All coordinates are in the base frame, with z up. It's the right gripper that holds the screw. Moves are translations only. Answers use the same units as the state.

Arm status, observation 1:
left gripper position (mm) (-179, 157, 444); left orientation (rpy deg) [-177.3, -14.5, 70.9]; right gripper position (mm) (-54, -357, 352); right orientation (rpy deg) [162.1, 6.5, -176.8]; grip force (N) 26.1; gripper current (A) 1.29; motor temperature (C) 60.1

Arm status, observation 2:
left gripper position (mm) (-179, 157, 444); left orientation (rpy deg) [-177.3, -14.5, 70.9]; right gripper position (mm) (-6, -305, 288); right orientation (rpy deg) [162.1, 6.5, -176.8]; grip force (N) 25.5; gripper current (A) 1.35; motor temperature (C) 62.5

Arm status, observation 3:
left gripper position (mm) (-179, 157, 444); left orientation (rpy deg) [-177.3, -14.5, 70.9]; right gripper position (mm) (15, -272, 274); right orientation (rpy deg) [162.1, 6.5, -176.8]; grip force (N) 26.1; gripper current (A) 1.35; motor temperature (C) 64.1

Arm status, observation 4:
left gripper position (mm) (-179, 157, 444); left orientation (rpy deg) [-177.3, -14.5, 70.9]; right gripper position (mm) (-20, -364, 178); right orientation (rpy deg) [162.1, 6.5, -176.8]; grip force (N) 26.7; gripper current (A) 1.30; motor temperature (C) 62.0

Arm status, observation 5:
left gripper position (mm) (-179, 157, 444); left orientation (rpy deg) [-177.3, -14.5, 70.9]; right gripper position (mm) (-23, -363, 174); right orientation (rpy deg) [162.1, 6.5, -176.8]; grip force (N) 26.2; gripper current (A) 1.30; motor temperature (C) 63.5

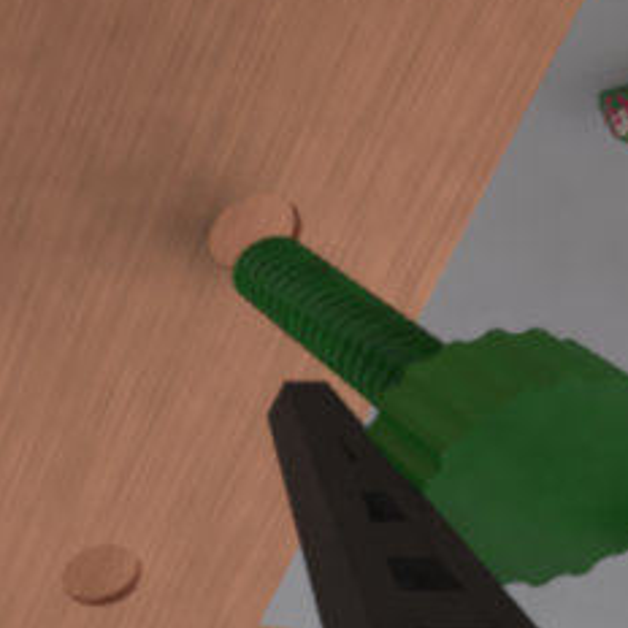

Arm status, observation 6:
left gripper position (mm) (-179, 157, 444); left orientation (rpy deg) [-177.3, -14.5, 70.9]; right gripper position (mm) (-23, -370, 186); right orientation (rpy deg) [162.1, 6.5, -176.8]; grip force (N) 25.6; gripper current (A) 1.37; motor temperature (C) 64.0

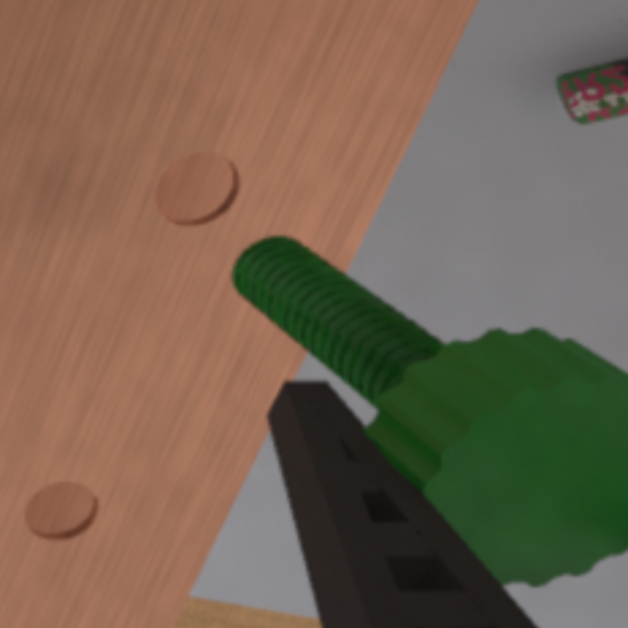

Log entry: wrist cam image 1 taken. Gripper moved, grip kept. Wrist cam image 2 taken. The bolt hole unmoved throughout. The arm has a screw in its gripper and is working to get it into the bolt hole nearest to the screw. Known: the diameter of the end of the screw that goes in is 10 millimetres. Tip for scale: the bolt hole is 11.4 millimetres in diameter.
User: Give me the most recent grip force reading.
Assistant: 25.6 N
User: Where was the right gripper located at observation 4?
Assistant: (-20, -364, 178)
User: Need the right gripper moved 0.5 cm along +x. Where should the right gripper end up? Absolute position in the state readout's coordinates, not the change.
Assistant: (-18, -370, 186)
